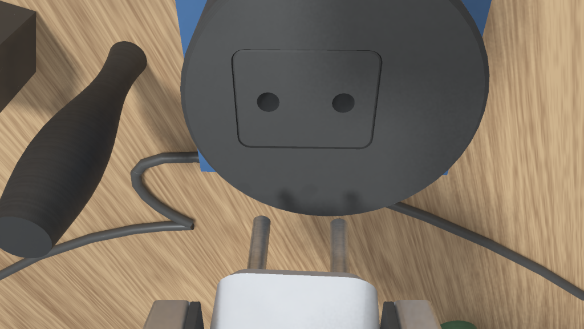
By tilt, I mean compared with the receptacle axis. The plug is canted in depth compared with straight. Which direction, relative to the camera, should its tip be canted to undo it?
Away from the camera

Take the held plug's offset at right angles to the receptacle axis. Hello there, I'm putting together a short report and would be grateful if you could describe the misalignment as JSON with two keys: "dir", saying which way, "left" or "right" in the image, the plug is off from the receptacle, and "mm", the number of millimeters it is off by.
{"dir": "left", "mm": 1.0}

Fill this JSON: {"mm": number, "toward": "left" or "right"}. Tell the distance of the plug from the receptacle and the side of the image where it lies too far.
{"mm": 1.0, "toward": "left"}

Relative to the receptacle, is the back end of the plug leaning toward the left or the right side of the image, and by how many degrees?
Toward the left side, 2 degrees

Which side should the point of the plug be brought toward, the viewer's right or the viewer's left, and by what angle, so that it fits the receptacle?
The viewer's left, 2°

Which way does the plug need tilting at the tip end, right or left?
Left

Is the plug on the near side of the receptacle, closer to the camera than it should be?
No

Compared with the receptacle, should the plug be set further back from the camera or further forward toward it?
Further forward

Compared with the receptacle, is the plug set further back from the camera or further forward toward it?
Further back
